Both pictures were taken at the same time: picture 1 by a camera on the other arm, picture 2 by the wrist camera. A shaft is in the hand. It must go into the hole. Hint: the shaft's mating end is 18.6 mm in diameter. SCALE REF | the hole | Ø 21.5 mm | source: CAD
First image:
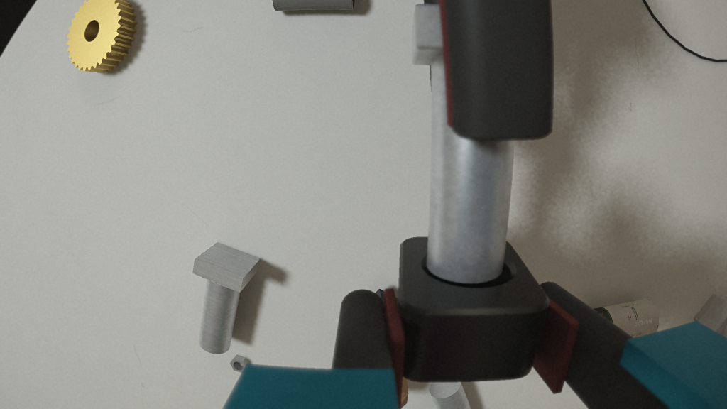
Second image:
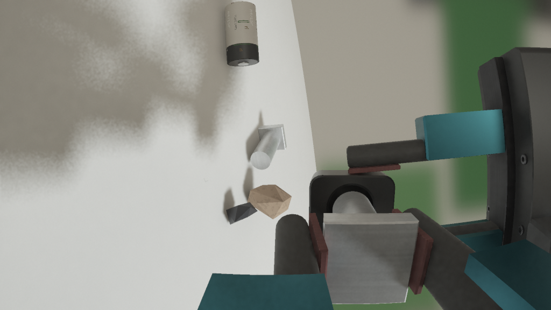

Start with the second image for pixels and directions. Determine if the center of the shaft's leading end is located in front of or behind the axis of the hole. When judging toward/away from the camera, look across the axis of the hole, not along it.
Behind
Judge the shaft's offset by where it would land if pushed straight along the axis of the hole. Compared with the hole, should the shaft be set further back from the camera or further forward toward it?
Further forward
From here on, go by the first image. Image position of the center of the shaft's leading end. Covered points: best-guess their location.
x=464, y=265
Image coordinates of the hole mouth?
x=469, y=265
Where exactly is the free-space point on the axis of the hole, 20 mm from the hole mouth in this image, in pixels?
x=475, y=184
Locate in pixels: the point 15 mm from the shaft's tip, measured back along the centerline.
x=469, y=205
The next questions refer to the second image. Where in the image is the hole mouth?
x=351, y=208
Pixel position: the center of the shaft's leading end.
x=352, y=210
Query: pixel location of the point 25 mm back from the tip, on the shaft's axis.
x=357, y=228
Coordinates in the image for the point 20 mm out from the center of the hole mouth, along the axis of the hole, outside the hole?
x=355, y=221
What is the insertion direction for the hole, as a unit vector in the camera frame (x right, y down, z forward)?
[0.19, -0.08, 0.98]
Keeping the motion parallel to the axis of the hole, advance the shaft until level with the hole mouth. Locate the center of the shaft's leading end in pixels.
x=352, y=210
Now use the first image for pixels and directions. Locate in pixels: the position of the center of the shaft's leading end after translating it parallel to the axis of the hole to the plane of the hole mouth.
x=464, y=265
